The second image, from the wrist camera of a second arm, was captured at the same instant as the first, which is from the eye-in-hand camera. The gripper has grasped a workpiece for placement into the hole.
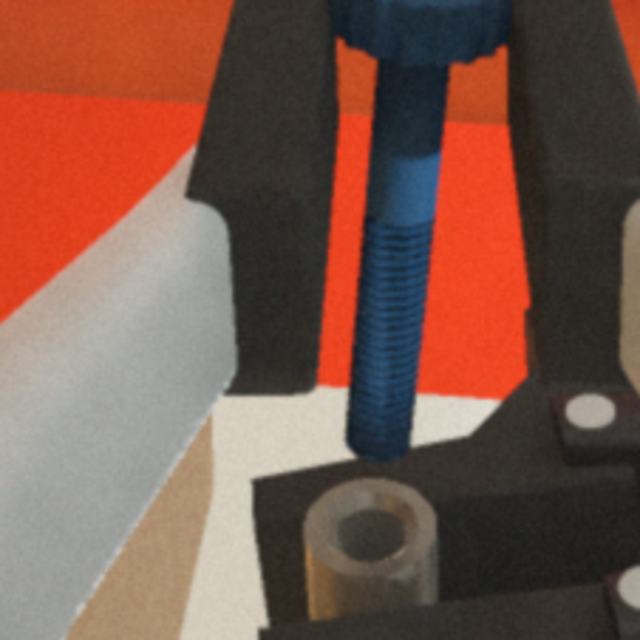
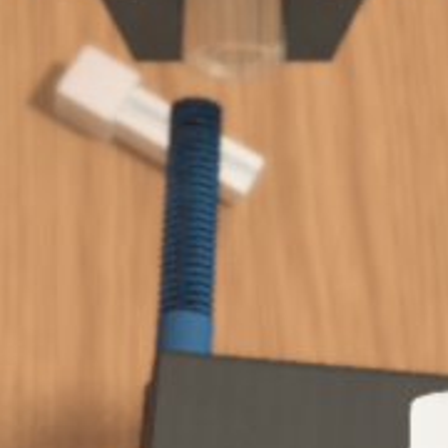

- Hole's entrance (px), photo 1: x=370, y=526
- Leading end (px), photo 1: x=377, y=442
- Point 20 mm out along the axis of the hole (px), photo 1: x=362, y=338
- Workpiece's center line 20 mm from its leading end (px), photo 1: x=396, y=244
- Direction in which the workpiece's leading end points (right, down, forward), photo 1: [-0.08, 0.92, 0.38]
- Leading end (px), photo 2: x=196, y=107
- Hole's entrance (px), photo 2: x=233, y=63
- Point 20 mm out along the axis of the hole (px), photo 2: x=234, y=241
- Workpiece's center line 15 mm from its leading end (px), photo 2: x=189, y=239
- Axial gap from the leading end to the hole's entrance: 5.6 mm
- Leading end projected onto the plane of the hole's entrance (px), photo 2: x=196, y=59
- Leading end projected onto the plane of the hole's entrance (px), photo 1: x=379, y=491

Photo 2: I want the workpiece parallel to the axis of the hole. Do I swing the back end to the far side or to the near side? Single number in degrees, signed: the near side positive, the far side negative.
-6

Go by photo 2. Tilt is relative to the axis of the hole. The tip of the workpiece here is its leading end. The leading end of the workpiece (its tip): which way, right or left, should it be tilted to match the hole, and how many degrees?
Left, 2°

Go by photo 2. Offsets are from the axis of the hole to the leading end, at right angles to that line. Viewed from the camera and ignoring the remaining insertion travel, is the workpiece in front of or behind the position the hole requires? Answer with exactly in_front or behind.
in_front

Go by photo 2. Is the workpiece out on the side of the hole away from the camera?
No

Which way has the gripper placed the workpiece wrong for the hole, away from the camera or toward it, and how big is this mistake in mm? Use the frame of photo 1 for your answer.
Away from the camera, 4.1 mm.

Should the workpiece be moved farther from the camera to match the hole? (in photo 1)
No
